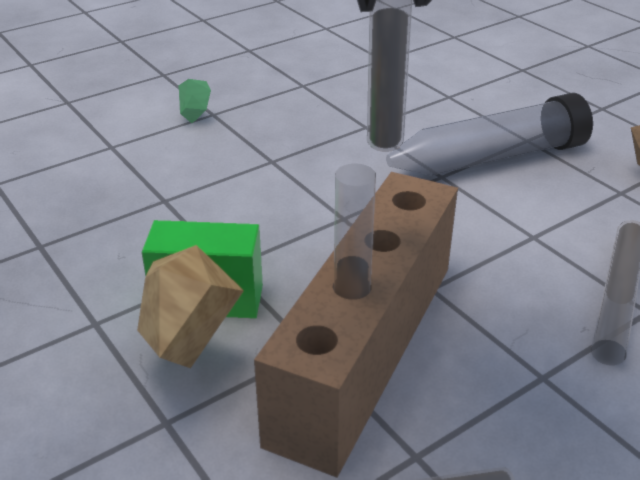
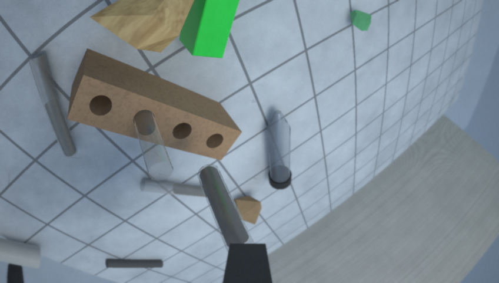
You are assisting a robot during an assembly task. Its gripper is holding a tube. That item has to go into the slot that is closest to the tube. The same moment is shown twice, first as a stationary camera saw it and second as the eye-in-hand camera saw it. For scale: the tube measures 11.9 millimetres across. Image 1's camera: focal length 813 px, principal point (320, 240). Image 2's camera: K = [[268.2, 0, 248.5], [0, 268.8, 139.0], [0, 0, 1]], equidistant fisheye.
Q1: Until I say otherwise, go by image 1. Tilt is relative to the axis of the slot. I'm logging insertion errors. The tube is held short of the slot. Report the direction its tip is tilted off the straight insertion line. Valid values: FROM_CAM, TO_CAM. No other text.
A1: FROM_CAM

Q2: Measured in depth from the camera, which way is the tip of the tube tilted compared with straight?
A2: Away from the camera

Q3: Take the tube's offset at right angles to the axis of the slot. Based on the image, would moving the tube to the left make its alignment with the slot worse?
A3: Yes

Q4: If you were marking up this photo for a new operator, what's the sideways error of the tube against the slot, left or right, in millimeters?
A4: Left, 1.0 mm

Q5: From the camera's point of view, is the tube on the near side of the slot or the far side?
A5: The far side.
